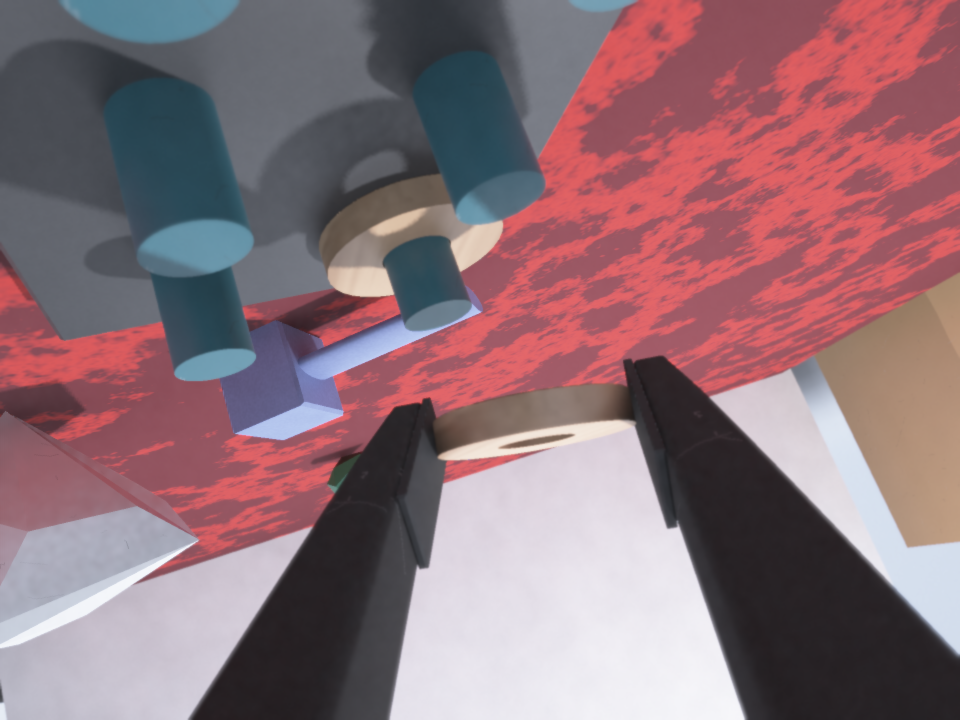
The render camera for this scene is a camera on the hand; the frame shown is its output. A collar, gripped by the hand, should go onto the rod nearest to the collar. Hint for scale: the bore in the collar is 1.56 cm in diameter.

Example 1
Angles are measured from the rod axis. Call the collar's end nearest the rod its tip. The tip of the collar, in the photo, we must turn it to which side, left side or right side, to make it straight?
left
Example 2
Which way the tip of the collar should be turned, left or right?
It should be turned to the left.
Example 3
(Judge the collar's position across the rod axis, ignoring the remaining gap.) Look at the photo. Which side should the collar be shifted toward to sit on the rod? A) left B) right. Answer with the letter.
A
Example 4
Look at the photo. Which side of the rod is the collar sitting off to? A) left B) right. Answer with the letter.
B
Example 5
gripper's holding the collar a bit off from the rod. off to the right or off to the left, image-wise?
to the right
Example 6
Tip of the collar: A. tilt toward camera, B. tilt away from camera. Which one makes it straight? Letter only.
B
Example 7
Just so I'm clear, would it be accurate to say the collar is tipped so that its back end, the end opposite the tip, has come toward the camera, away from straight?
No
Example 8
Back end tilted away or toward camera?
away
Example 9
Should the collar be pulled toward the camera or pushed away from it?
pushed
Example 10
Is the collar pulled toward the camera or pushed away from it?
pulled
